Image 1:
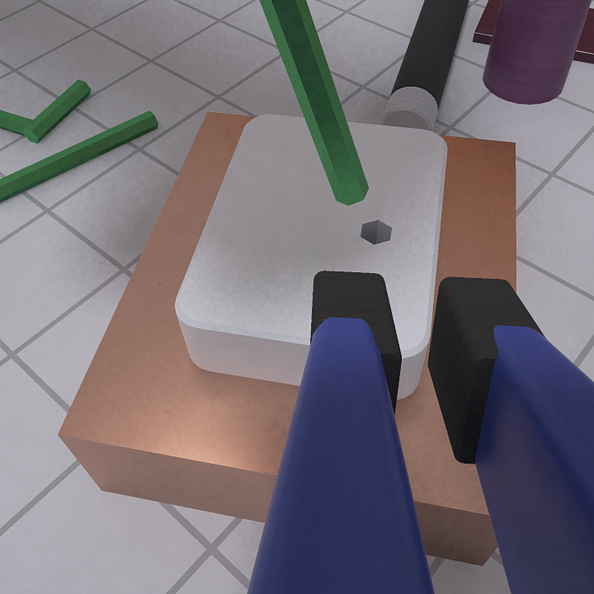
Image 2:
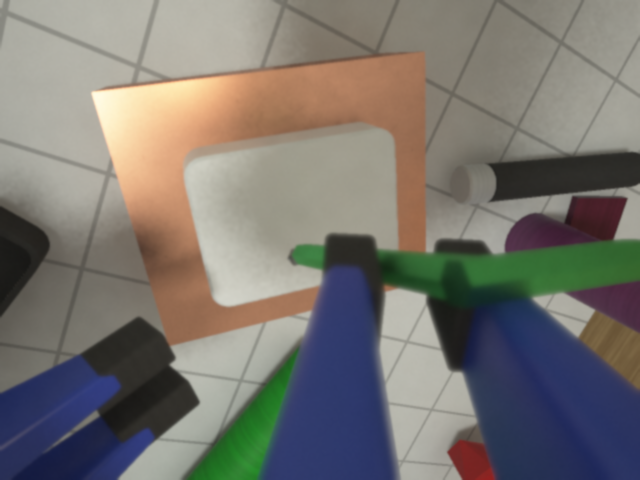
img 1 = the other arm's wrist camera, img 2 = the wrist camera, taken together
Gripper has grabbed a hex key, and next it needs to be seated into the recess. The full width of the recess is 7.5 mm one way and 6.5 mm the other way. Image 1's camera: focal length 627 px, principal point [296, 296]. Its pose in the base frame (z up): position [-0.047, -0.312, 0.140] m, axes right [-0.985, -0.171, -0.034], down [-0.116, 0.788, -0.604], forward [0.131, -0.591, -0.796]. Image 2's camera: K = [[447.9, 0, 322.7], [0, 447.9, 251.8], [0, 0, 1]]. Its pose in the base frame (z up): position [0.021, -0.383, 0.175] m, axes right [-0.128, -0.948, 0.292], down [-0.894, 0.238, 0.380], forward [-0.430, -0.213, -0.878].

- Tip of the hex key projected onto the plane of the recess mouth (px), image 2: [294, 242]
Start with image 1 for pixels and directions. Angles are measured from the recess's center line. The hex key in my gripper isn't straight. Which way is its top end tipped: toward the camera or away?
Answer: Away from the camera.
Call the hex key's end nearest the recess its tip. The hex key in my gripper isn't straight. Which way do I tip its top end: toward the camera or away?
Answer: Toward the camera.
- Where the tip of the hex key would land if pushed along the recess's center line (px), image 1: [351, 230]
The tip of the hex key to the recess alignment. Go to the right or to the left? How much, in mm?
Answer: Right, 5.4 mm
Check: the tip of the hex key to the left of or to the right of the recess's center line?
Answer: Left
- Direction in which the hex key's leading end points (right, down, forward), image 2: [-0.33, -0.04, 0.94]
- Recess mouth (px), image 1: [376, 232]
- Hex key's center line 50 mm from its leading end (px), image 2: [369, 264]
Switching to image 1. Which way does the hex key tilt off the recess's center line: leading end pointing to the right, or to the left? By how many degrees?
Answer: Right, 19 degrees
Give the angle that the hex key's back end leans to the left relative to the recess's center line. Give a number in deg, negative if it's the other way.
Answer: 19
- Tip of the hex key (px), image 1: [353, 196]
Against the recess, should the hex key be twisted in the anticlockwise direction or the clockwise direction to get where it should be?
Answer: anticlockwise
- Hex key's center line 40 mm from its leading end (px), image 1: [284, 3]
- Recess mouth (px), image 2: [297, 256]
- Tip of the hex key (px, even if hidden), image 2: [302, 254]
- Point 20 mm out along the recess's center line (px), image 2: [314, 282]
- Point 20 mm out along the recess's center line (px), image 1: [383, 160]
